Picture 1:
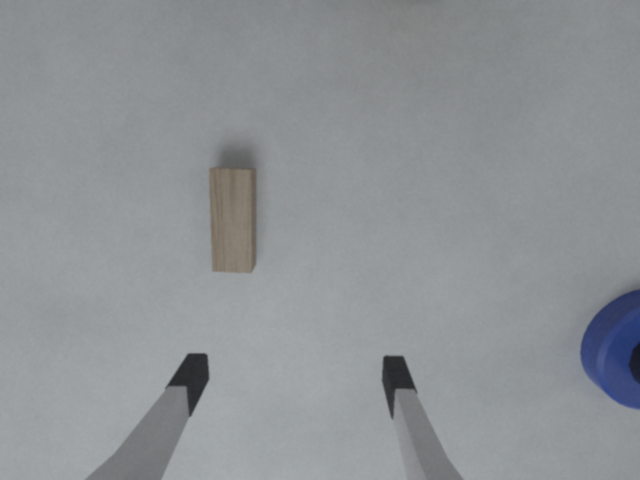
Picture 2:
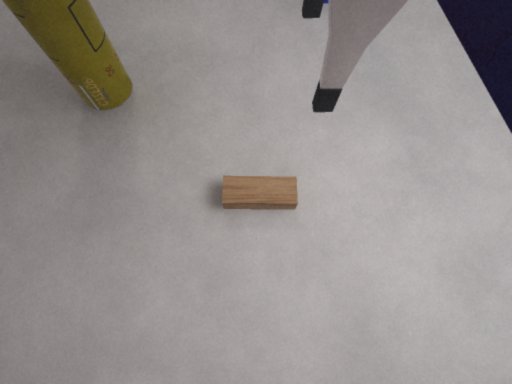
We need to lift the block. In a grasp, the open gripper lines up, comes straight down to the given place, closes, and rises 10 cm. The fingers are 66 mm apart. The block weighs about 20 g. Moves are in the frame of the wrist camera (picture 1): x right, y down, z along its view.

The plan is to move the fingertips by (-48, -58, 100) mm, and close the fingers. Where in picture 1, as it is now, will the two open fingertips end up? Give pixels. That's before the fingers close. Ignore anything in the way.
(181, 225) and (282, 226)

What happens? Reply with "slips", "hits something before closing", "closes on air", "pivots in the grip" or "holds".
holds
